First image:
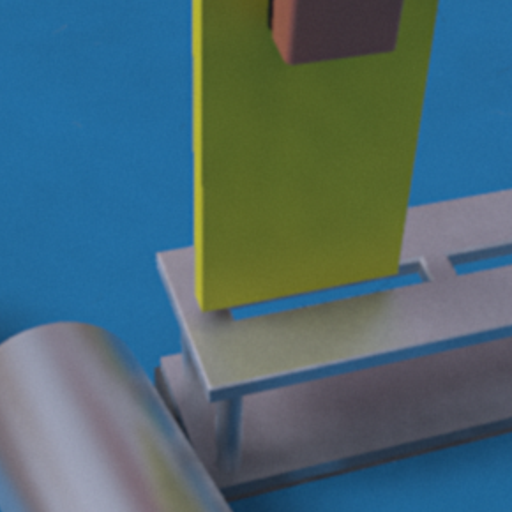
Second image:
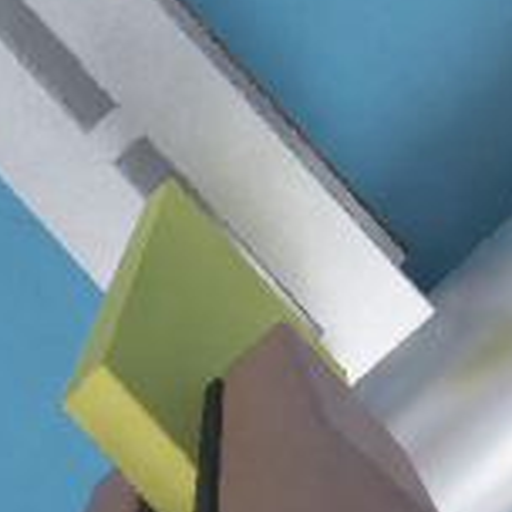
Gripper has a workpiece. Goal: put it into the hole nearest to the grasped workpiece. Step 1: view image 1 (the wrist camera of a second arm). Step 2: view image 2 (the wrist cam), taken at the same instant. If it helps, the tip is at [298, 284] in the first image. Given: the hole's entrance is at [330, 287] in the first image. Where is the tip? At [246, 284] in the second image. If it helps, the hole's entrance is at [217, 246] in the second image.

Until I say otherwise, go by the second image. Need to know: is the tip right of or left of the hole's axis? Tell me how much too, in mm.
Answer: right, 4.3 mm

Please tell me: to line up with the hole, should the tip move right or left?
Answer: left
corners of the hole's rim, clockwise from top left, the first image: [226, 296], [420, 258], [430, 278], [234, 318]
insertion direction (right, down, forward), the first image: [-0.15, 0.62, 0.77]
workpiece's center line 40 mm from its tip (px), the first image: [310, 113]
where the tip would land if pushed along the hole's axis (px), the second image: [246, 279]
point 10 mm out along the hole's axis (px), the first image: [334, 249]
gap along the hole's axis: 2.5 mm
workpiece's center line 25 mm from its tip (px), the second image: [247, 342]

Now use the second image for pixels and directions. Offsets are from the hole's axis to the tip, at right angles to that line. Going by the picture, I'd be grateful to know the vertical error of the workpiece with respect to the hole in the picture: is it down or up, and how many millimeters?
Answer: Down, 4.8 mm

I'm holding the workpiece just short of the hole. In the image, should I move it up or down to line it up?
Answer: up
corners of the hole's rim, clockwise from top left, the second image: [114, 160], [142, 135], [319, 332], [291, 357]
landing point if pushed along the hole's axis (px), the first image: [297, 294]
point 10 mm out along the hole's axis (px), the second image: [215, 264]
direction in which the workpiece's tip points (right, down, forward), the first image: [-0.15, 0.62, 0.77]
